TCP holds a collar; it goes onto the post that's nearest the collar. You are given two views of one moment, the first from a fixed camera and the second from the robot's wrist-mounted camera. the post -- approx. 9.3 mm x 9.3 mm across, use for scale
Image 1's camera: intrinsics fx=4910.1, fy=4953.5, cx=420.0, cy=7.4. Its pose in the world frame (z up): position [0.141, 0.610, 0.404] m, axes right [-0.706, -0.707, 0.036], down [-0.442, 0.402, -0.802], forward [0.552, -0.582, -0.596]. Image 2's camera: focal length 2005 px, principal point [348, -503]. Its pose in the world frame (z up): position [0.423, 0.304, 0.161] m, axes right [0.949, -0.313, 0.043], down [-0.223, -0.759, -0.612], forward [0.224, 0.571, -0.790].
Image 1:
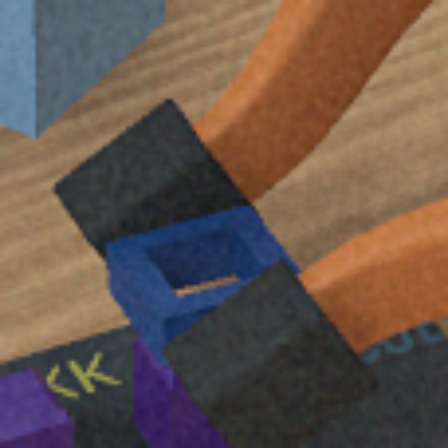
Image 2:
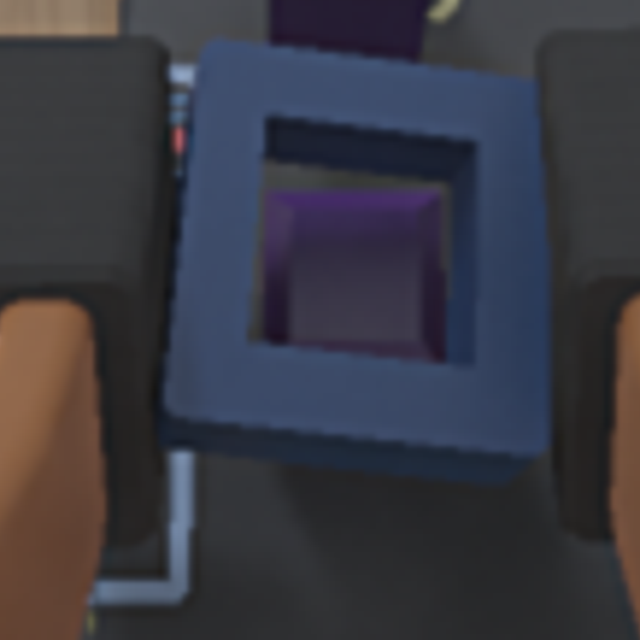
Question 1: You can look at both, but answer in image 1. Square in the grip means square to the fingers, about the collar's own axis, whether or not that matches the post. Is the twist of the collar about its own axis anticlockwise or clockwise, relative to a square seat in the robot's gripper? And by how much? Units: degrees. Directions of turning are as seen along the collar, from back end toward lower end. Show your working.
Across its lower end, its midline runs from [134, 329] to [281, 291]
Square in the fingers, that would run from [136, 332] to [279, 288]
So it's rolled about 4° clockwise
Final answer: clockwise, 4°

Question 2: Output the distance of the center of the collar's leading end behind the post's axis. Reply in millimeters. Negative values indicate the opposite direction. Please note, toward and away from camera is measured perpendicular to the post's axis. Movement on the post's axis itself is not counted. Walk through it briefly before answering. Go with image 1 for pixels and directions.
Image 1: lower end at [208, 310], post at [191, 341]
Image 2: lower end at [343, 278], post at [355, 273]
Let g be the gap along the axis, d the offset away from image 1's camera, and s the offset to the right in image 1
s ≈ 1.7 mm
In image 1 it looks 3.3 mm out along the axis: 0.76 g + 0.65 d = 3.3
In image 2 it looks -0.5 mm across the axis (right is positive): 0.96 d - 0.28 s = -0.5
Solving: g = 4.4 mm, d = 0.0 mm
Final answer: 0.0

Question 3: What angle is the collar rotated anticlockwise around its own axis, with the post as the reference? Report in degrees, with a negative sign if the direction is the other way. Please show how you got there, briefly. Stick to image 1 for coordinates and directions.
Across its lower end, its midline runs from [134, 329] to [281, 291]
Matched to the post, that would run from [136, 332] to [279, 288]
So it's rolled about 4° clockwise
Final answer: -4

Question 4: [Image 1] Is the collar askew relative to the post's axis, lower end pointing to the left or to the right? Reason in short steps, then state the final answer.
Lower end at [208, 310]
10 mm back along its center line: [203, 231]
If it were straight, that would be at [209, 238]
The difference has a component of 5.6 px to the left
At about 9.37 px/mm, that's 5.6 / 9.37 = 0.6 mm
Its back end leans asin(0.6 / 10) = 3° that way, so its lower end points to the right
Final answer: right

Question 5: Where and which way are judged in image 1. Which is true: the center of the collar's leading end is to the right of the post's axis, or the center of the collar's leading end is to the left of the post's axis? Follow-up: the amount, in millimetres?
right, 1.7 mm

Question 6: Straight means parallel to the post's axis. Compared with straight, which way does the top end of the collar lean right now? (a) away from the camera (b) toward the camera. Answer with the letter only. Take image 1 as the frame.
a

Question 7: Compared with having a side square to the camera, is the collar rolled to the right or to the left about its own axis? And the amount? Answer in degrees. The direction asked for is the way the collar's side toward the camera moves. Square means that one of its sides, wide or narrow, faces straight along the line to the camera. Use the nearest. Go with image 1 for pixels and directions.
right, 19°
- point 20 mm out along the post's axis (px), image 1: [193, 196]
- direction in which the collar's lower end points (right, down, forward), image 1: [0.03, 0.87, 0.49]
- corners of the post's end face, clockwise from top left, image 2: [292, 209], [417, 209], [421, 340], [291, 340]
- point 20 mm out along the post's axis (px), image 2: [376, 129]
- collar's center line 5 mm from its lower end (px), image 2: [362, 245]
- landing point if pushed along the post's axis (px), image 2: [339, 305]
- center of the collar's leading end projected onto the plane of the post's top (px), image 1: [207, 342]
